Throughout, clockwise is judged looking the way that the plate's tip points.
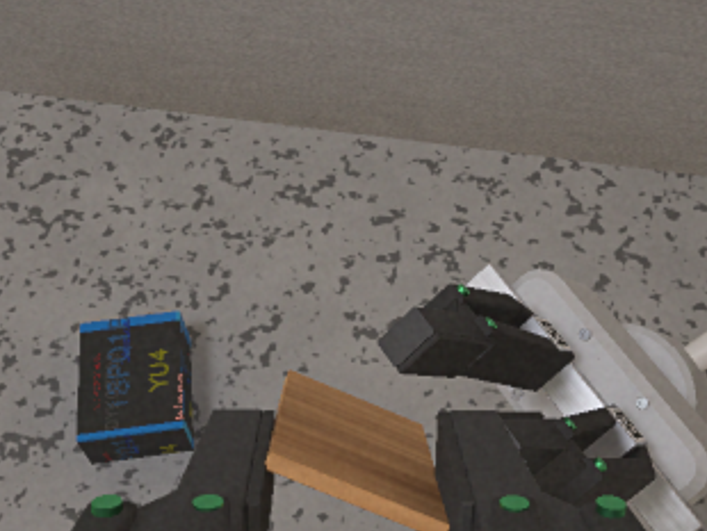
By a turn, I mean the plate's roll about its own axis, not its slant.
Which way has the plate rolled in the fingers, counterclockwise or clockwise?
clockwise
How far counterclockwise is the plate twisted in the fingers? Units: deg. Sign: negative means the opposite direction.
-22
